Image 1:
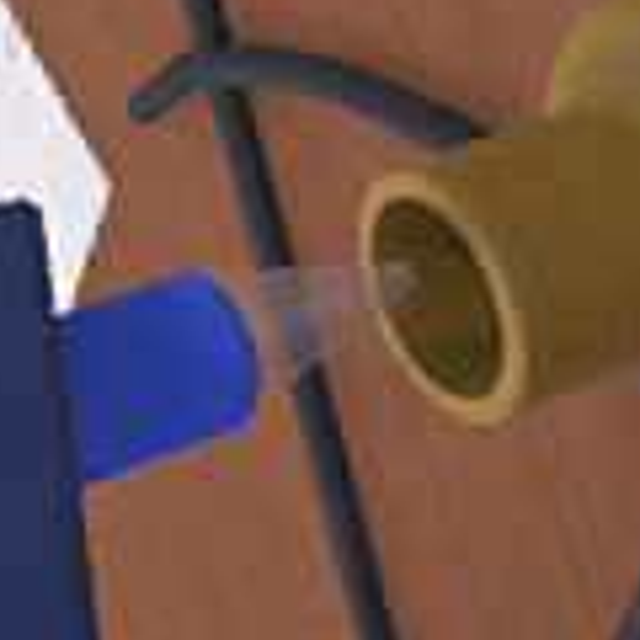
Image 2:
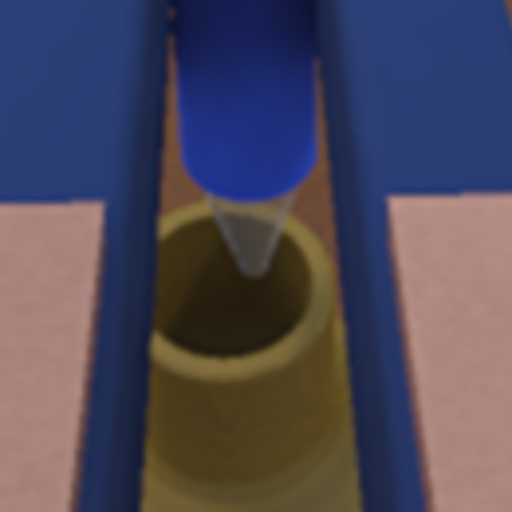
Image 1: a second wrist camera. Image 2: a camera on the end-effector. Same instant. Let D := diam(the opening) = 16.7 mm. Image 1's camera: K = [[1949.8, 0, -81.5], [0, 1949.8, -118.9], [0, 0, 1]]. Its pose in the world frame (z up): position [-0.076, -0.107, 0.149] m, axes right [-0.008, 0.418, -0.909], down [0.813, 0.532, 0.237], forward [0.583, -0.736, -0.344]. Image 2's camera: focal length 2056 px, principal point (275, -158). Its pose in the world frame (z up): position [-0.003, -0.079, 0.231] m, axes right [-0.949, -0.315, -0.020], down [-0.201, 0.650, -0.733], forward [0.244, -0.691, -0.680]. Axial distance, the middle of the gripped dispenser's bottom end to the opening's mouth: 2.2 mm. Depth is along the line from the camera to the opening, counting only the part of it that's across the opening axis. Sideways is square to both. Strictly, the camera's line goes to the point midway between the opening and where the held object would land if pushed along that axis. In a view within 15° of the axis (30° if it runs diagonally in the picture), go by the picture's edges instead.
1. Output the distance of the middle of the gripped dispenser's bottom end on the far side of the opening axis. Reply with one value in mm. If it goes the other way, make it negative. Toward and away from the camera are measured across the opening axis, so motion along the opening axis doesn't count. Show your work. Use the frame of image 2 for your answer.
Image 2: tip at (253, 267), opening at (225, 284)
Image 1: tip at (407, 275), opening at (434, 297)
Let g be the gap along the axis, d the offset away from image 2's camera, and s the offset to the right in image 2
s ≈ 2.7 mm
In image 2 it looks 1.3 mm out along the axis: 0.57 g + 0.82 d - 0.01 s = 1.3
In image 1 it looks 1.2 mm out along the axis: 0.86 g + 0.42 d - 0.28 s = 1.2
Solving: g = 2.2 mm, d = 0.1 mm
=> 0.1

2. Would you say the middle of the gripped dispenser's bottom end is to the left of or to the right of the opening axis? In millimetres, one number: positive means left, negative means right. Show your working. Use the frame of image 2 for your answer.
Tip at (253, 267), opening at (225, 284)
Gap along the axis ≈ 2.2 mm
Pushed straight in, it lands at (254, 281)
Its miss has a component of 28.6 px right
Scale that way ≈ 10.48 px/mm
Offset = 28.6 / 10.48 = 2.7 mm
=> -2.7
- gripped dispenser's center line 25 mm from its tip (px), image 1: (130, 377)
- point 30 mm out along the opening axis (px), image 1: (102, 424)
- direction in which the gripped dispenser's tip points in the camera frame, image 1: [0.91, -0.23, 0.35]
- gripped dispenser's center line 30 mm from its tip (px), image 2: (245, 59)
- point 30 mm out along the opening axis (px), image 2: (213, 78)
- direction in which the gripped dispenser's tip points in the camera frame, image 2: [0.02, 0.73, 0.68]
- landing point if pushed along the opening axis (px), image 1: (431, 266)
